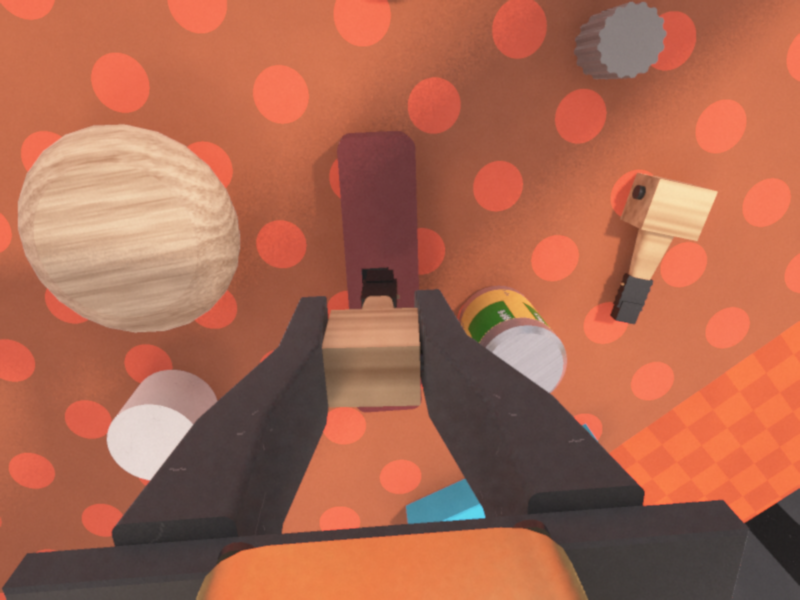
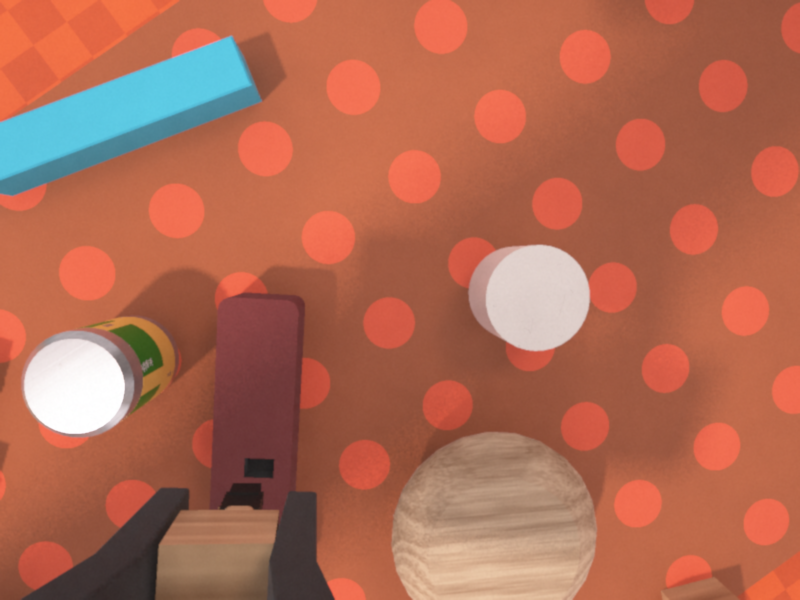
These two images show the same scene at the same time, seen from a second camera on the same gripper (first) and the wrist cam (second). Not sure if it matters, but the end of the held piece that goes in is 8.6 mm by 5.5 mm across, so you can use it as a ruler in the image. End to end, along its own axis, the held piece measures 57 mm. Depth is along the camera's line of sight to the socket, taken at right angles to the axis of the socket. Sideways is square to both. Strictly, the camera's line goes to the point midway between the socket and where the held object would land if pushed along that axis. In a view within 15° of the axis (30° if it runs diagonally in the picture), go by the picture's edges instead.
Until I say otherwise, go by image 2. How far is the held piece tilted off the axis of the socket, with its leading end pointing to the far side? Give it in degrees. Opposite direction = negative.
+7
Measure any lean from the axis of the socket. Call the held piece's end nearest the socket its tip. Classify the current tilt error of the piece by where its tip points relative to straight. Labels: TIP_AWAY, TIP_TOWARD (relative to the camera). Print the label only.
TIP_AWAY
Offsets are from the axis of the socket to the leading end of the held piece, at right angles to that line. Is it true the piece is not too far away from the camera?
No
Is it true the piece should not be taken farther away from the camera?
Yes
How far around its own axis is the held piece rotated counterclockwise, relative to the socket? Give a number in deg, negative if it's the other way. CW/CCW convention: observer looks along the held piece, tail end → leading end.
0
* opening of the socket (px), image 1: (375, 276)
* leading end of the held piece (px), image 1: (380, 277)
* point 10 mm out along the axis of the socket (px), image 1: (376, 286)
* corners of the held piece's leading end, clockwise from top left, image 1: (368, 270), (392, 269), (393, 283), (369, 284)
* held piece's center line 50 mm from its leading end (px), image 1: (373, 360)
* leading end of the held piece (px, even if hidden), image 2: (246, 491)
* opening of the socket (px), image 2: (259, 468)
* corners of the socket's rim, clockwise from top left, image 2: (244, 458), (274, 459), (273, 478), (243, 477)
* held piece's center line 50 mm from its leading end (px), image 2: (220, 569)
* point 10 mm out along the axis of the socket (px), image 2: (253, 480)
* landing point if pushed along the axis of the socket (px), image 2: (253, 477)
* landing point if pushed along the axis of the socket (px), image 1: (379, 267)
